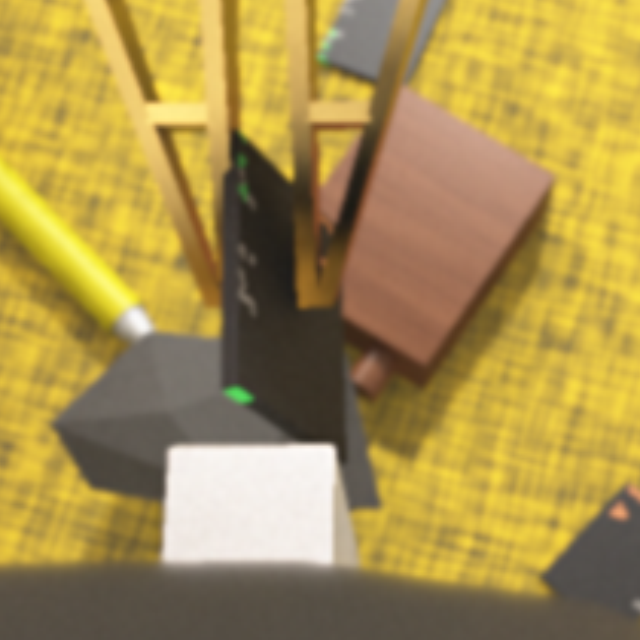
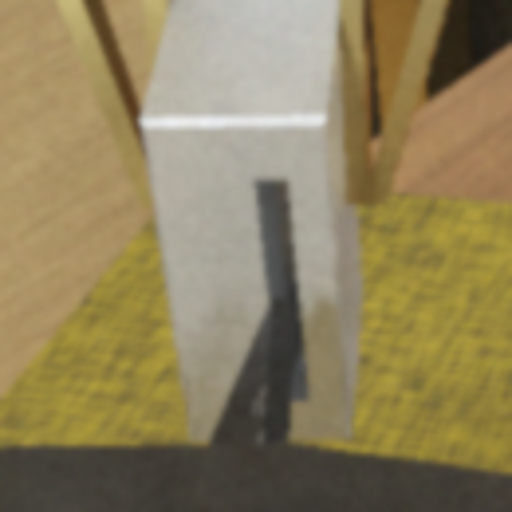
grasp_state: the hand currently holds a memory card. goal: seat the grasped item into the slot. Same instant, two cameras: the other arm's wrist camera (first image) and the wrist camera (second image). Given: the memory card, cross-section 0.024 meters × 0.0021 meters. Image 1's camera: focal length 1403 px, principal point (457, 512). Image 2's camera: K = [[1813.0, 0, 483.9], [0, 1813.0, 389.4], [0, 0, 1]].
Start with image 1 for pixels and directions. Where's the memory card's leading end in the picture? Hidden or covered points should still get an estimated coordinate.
(288, 429)
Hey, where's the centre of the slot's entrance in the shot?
(250, 508)
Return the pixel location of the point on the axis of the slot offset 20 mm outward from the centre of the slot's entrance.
(257, 337)
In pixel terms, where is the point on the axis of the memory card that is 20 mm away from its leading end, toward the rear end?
(286, 271)
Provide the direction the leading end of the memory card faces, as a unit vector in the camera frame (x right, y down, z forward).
[0.05, 0.93, -0.35]
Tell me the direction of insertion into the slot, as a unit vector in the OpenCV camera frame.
[0.01, 0.95, -0.33]
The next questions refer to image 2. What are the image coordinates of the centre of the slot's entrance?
(283, 296)
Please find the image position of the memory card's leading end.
(238, 400)
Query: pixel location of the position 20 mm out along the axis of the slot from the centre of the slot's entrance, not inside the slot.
(264, 446)
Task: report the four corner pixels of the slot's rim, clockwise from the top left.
(253, 179), (288, 178), (310, 402), (279, 402)
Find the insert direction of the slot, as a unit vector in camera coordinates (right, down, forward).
[-0.01, -0.64, 0.77]
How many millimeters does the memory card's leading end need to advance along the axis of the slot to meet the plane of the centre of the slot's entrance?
10 mm
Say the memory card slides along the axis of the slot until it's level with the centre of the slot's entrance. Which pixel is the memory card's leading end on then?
(250, 326)
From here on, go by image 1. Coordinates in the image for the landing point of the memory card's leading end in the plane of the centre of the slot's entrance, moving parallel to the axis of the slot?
(285, 518)
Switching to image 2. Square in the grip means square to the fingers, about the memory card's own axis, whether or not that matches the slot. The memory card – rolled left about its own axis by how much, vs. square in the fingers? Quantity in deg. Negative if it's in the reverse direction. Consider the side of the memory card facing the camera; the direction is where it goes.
-24
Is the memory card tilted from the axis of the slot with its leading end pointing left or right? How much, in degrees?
3° left
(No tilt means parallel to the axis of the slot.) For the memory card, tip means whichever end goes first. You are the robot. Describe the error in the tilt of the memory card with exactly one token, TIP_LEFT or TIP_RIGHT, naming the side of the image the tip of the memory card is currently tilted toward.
TIP_LEFT
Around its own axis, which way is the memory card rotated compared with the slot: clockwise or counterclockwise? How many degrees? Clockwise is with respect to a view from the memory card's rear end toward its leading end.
24° clockwise
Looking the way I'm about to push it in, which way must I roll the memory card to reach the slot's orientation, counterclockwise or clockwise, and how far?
Counterclockwise, 24°.
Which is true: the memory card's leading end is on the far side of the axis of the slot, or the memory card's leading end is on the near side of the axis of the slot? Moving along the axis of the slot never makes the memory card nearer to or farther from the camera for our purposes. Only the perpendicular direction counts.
far side
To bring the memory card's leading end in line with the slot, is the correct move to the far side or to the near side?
near side
